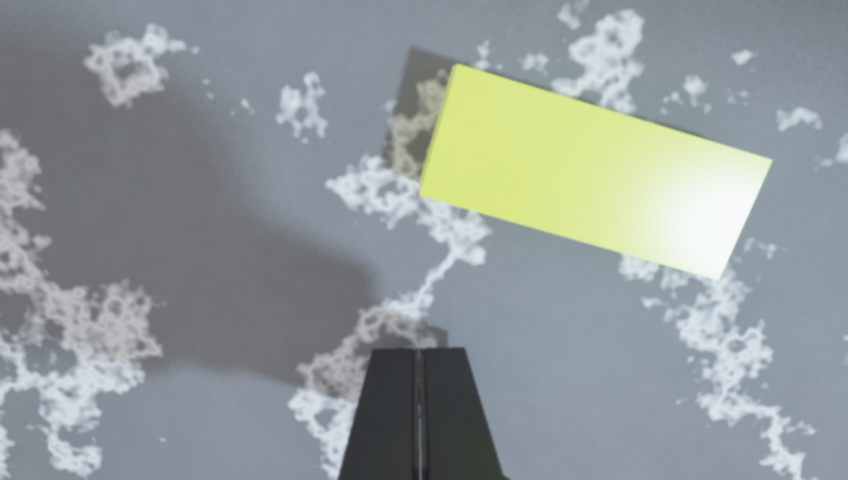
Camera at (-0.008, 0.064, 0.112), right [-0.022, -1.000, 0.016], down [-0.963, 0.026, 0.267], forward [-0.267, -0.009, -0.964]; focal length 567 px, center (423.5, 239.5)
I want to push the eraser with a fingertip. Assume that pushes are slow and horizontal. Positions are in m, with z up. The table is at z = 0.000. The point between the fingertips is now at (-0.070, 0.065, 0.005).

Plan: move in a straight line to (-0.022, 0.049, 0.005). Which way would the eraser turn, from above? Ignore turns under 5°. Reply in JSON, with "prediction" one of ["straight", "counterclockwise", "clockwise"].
{"prediction": "clockwise"}

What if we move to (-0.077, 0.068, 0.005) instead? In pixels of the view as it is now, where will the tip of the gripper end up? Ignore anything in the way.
(403, 417)
